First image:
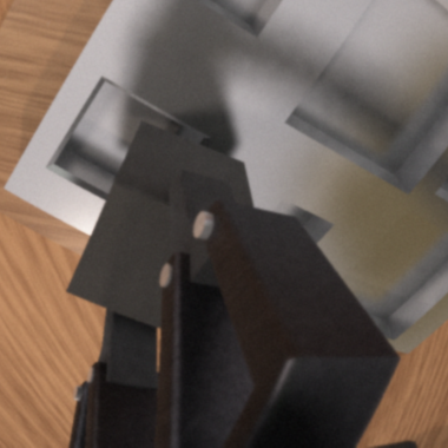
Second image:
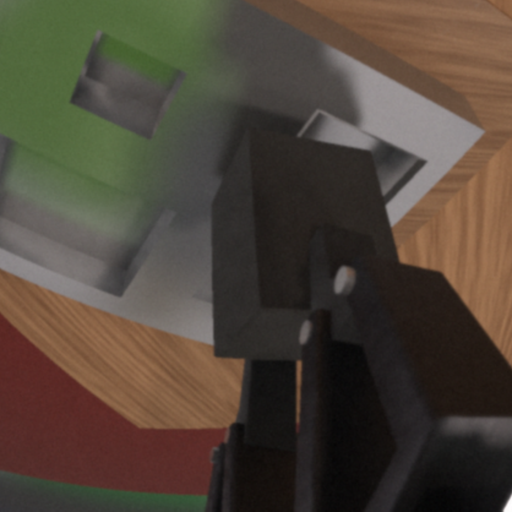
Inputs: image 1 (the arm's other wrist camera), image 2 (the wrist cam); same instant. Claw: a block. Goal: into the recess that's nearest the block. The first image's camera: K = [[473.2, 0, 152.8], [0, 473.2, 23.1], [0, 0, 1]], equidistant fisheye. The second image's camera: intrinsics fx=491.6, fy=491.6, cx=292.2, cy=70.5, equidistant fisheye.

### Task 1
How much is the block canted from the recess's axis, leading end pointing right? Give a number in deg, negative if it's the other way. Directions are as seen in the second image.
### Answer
-2
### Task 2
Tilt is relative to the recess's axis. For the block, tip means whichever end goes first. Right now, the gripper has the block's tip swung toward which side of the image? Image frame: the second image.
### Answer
Left
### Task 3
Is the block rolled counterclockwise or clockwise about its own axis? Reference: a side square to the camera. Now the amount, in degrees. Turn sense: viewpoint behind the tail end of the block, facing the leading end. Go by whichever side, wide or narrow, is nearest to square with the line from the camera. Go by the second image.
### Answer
26° clockwise
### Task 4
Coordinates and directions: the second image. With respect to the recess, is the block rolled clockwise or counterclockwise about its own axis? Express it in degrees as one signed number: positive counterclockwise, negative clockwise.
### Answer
10
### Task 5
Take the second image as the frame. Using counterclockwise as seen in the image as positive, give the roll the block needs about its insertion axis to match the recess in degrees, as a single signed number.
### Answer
-10
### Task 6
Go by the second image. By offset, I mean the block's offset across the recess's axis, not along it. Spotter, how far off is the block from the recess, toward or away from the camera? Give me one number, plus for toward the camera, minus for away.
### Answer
+10.7 mm
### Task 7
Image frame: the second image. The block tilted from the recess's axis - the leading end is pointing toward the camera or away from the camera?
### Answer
Toward
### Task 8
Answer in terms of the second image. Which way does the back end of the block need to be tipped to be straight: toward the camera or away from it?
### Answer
The back end needs to be tipped toward the camera.
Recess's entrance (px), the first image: (125, 155)
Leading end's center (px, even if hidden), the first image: (171, 187)
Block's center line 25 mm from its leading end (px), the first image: (166, 221)
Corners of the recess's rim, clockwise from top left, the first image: (104, 83), (204, 140), (145, 216), (52, 166)
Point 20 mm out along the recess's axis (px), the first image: (119, 187)
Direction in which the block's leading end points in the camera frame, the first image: [0.10, -0.08, 0.99]
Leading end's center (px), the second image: (287, 177)
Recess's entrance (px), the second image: (336, 182)
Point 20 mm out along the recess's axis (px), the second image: (344, 228)
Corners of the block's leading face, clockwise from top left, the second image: (249, 127), (367, 149), (317, 215), (213, 200)
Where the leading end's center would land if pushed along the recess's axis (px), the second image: (286, 163)
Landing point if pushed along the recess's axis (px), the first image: (172, 177)
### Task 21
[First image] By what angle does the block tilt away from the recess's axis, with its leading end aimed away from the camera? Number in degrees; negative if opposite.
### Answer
10
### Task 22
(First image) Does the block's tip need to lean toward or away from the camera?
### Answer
It needs to lean toward the camera.
